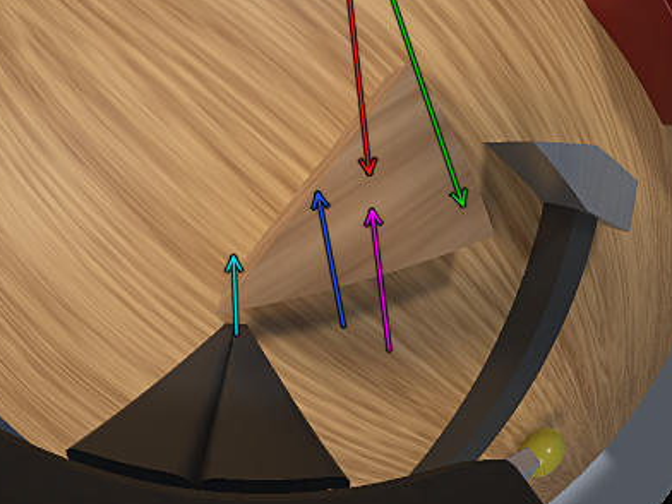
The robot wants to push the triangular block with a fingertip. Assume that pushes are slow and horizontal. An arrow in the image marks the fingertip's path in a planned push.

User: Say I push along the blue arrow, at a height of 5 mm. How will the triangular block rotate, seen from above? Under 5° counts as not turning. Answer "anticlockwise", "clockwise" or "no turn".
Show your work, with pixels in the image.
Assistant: The push goes from (343, 326) to (317, 193).
In the image, it goes mostly up.
The center of mass is at (376, 200). Projected to the push's height, it's at (369, 197).
The push's line passes left of the center of mass.
Pushing up, left of the center of mass, turns it clockwise.
Answer: clockwise
